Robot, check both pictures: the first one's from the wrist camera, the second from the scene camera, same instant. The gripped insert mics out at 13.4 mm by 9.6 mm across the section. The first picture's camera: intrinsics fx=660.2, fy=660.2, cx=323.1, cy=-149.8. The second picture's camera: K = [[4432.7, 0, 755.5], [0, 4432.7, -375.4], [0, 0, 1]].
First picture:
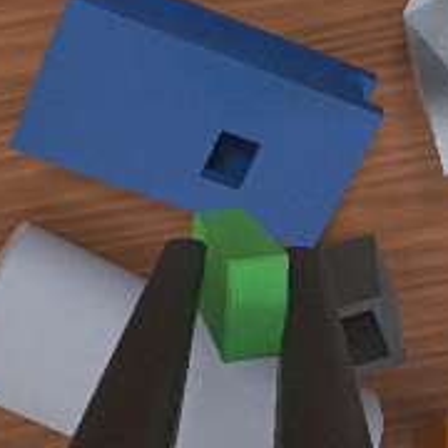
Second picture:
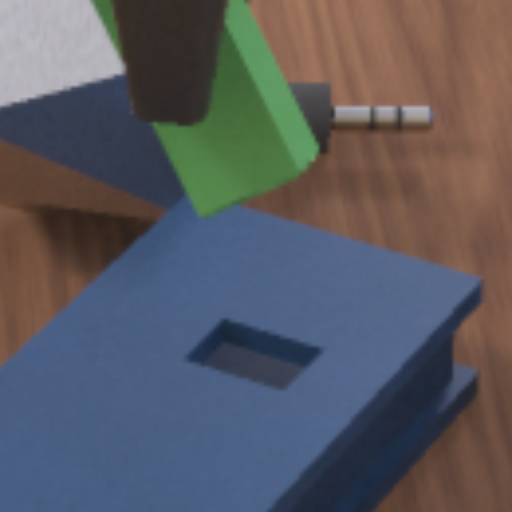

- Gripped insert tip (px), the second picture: [262, 187]

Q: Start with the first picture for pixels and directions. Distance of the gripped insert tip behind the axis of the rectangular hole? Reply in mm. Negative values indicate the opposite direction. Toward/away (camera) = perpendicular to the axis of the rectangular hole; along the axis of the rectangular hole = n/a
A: +0.7
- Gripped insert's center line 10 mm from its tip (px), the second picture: [224, 111]
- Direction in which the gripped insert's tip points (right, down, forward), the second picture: [0.43, 0.90, 0.08]
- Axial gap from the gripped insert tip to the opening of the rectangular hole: 23.4 mm

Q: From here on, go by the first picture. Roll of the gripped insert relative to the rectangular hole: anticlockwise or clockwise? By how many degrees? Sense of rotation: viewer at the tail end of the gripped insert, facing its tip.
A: 18° anticlockwise

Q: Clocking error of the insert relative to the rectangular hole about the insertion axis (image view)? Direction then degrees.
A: CCW 18 deg
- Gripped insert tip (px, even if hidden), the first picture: [215, 247]
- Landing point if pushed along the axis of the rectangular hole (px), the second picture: [259, 356]
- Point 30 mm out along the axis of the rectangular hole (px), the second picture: [257, 137]

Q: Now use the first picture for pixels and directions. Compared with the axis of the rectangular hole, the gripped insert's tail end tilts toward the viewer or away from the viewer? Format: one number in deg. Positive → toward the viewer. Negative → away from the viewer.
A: +32

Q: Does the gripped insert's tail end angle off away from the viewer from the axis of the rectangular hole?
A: No
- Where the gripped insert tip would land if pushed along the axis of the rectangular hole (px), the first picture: [228, 163]

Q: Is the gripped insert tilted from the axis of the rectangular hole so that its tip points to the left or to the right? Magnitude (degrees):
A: 13° left
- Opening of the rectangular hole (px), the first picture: [230, 160]
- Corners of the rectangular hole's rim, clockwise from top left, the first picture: [221, 130], [261, 144], [238, 190], [199, 176]
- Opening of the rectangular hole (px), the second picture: [253, 354]
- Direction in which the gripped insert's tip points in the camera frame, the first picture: [-0.34, 0.26, 0.90]

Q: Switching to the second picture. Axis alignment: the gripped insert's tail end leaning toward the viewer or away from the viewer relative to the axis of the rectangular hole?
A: Away

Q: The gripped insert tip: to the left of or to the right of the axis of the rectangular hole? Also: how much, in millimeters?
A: 0.6 mm right

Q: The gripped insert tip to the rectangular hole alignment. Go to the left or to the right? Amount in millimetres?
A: 0.6 mm left
